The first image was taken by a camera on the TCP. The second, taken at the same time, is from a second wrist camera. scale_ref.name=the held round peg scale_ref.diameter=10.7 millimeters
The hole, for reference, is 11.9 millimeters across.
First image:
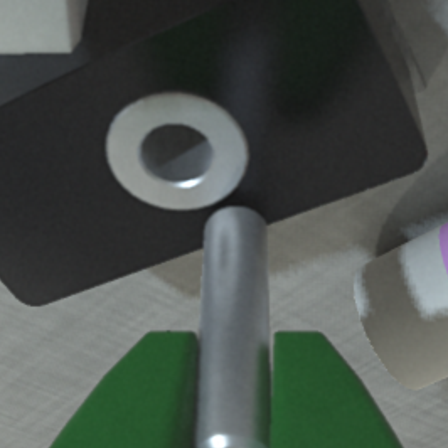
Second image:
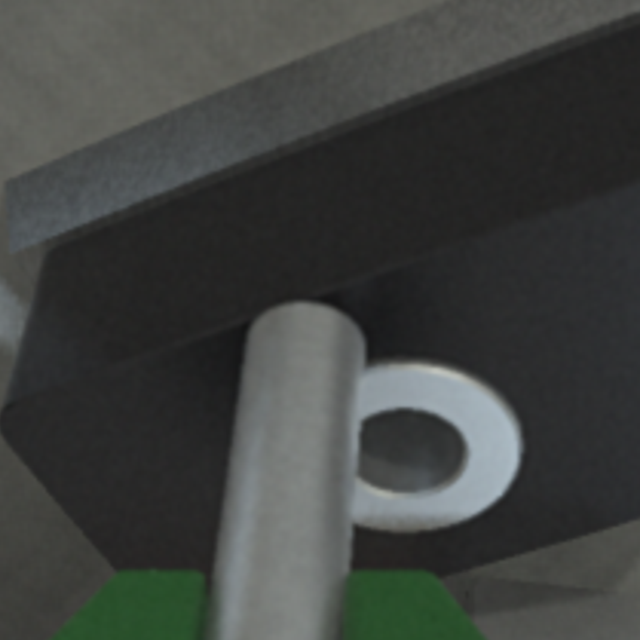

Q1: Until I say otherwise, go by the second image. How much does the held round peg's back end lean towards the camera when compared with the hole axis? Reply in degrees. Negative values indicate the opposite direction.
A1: -3

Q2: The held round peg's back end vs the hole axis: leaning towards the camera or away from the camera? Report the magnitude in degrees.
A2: Away, 3°

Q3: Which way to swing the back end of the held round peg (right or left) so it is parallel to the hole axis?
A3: Right

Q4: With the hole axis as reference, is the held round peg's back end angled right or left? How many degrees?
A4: Left, 2°

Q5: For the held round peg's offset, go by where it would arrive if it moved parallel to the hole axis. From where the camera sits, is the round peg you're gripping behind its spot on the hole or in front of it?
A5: In front

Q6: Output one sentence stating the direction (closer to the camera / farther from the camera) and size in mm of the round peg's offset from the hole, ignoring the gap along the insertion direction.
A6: The round peg is 14.9 mm closer to the camera.

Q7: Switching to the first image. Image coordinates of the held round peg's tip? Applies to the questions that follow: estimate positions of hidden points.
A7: (236, 228)

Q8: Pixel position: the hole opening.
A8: (176, 155)

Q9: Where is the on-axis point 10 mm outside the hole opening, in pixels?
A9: (169, 194)

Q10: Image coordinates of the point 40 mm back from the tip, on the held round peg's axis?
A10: (232, 409)

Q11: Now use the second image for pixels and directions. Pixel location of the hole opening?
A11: (404, 454)

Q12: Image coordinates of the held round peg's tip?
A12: (306, 339)

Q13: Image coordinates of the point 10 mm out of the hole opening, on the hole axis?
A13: (404, 530)

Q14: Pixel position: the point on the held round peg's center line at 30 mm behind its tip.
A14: (278, 602)

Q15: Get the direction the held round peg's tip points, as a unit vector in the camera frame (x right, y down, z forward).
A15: [0.04, -0.70, 0.71]

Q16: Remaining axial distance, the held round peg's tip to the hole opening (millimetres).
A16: 0.4 mm

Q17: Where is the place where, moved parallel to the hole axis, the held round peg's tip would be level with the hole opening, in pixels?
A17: (307, 336)

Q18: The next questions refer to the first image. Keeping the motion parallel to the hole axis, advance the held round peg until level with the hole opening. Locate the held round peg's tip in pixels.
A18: (236, 227)

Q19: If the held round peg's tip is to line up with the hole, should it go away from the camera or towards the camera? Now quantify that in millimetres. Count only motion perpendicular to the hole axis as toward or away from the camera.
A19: Towards, 13.6 mm

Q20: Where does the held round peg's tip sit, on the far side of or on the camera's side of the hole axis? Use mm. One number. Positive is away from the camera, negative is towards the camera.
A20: 13.6
